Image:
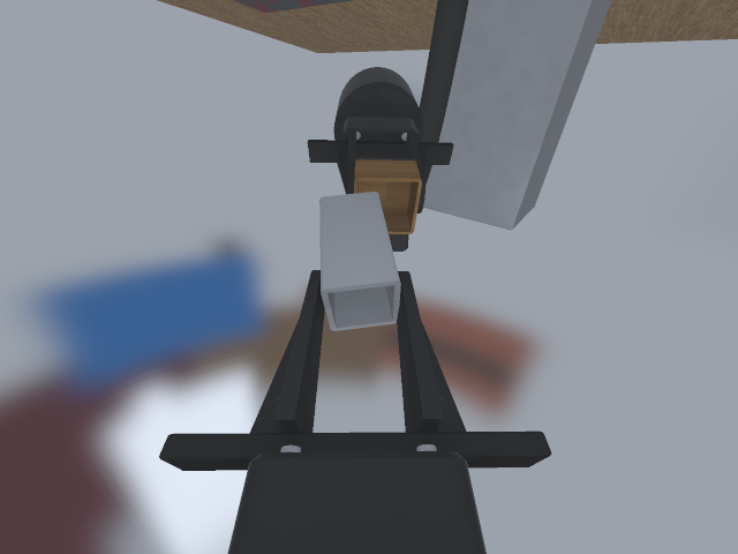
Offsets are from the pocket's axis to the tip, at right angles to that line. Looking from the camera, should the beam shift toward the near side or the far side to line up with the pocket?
Near side
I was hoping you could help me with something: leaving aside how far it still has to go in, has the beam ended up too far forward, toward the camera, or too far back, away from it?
back
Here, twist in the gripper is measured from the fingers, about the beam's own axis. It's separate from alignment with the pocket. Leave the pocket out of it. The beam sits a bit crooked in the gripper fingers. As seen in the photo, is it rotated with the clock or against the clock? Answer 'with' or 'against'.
against
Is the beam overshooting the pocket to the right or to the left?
left
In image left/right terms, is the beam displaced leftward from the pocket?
Yes
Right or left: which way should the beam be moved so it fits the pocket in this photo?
right
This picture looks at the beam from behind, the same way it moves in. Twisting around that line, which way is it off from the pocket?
Counterclockwise.
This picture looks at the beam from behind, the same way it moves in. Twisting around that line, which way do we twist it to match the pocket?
Clockwise.
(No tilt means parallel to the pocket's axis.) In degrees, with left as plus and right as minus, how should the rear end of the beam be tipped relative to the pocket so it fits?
+6.0°
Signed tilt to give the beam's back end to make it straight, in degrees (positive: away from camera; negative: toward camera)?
-3.8°
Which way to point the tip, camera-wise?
Away from the camera.
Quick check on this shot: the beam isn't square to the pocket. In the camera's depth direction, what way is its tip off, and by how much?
Toward the camera, 3.8°
